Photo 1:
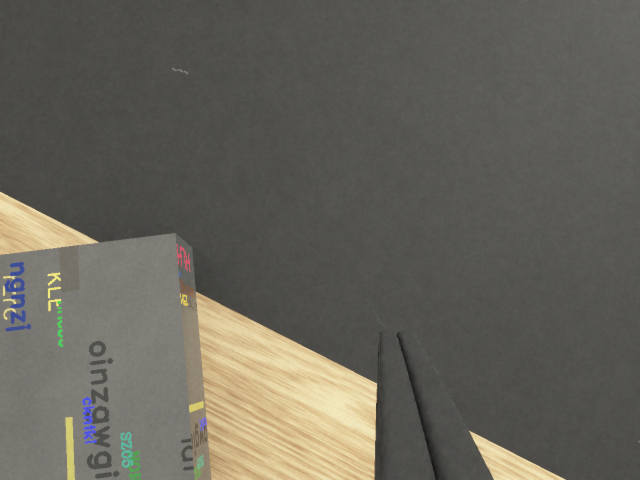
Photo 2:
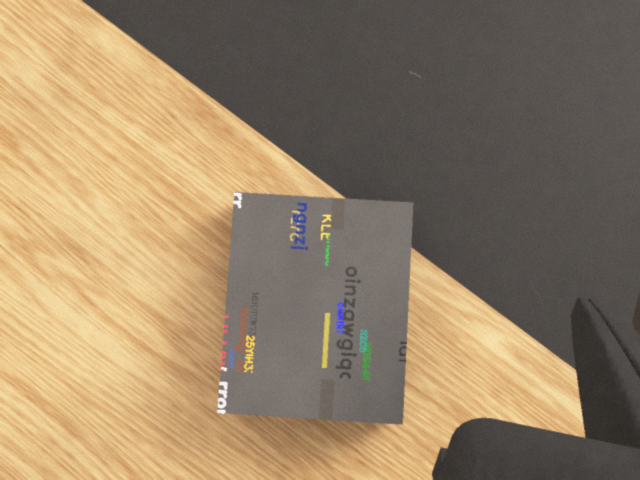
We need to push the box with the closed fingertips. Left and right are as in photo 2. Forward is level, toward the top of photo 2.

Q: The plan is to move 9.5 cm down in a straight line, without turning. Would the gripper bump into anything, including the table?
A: Yes
